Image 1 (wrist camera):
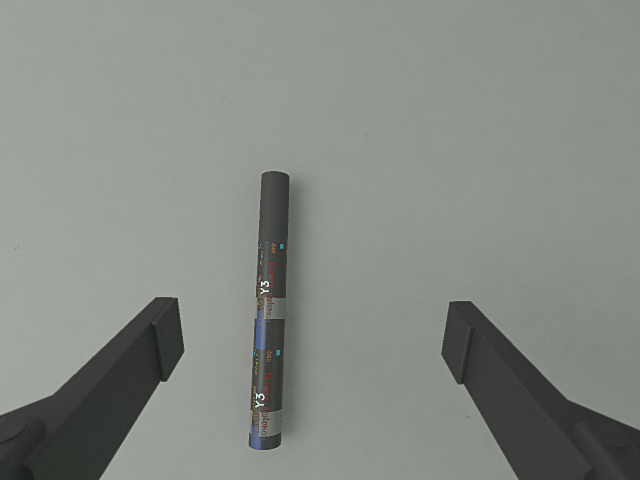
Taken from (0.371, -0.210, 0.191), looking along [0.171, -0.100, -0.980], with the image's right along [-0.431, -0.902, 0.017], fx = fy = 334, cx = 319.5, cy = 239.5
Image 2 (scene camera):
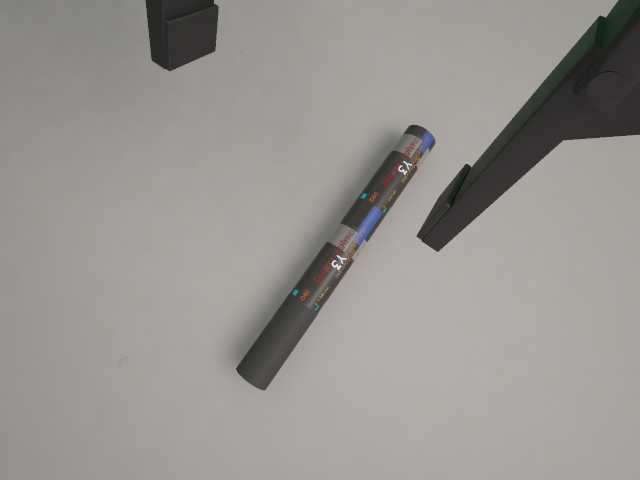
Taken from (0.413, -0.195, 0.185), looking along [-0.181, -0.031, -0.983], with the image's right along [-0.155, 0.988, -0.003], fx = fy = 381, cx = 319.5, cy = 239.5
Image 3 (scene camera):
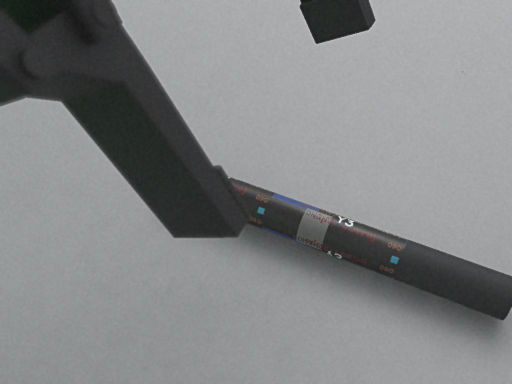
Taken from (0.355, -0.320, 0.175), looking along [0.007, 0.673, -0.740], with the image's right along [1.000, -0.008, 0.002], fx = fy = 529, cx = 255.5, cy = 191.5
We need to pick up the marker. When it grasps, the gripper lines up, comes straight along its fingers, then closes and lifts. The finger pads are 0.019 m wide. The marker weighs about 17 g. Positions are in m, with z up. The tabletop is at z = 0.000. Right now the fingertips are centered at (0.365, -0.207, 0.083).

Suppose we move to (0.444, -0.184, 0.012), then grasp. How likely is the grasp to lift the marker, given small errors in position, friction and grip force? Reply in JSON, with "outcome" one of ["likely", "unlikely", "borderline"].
{"outcome": "borderline"}

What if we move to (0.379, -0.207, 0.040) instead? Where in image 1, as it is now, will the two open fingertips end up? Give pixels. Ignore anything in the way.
(208, 291) and (392, 293)

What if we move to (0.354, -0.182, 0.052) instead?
(163, 375) and (373, 377)

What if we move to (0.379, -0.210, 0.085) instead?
(171, 280) and (434, 284)

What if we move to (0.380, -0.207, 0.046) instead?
(202, 287) and (394, 290)

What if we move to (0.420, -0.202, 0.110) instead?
(48, 140) and (365, 147)

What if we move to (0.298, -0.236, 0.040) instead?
(347, 440) and (545, 442)

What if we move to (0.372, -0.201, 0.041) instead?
(200, 311) and (388, 314)

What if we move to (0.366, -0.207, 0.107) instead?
(142, 326) and (480, 330)
